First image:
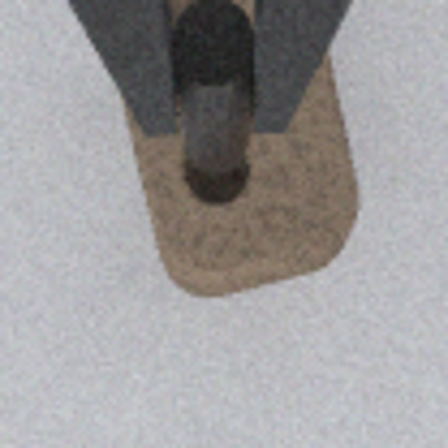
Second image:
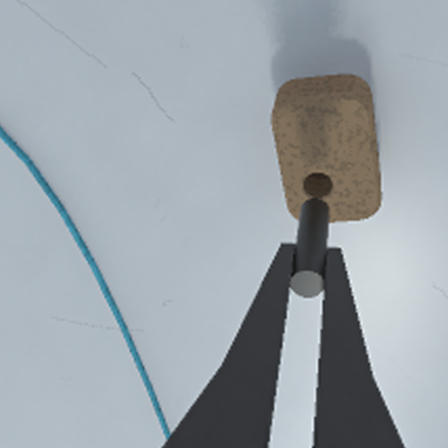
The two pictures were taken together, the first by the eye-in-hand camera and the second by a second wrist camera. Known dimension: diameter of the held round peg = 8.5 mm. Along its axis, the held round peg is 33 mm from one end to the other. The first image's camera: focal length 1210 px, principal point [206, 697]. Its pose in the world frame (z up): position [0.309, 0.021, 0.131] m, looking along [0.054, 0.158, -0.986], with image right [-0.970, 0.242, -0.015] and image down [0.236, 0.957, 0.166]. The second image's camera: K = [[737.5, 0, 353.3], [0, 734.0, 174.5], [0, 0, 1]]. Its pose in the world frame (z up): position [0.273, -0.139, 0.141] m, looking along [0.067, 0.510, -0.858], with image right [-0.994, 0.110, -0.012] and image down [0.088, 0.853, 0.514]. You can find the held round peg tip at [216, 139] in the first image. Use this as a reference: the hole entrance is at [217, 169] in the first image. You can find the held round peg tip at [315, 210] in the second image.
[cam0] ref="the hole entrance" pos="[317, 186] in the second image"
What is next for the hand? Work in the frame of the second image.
It's lined up and straight, so push it straight in.
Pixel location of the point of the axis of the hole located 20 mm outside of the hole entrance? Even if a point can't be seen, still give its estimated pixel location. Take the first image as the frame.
[216, 126]
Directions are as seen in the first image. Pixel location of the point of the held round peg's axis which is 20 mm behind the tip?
[214, 86]
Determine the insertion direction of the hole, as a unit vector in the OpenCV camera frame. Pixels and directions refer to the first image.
[0.01, -0.17, 0.99]
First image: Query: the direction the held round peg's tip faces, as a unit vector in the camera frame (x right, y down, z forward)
[0.02, -0.16, 0.99]
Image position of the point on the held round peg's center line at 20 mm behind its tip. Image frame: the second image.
[310, 252]
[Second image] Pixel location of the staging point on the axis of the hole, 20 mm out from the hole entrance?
[313, 223]
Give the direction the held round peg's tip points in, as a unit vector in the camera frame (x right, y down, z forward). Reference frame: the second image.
[0.01, -0.51, 0.86]
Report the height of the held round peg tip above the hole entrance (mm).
13.6 mm
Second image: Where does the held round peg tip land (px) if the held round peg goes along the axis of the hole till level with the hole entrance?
[317, 185]
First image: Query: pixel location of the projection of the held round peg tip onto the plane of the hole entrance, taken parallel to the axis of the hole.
[216, 167]
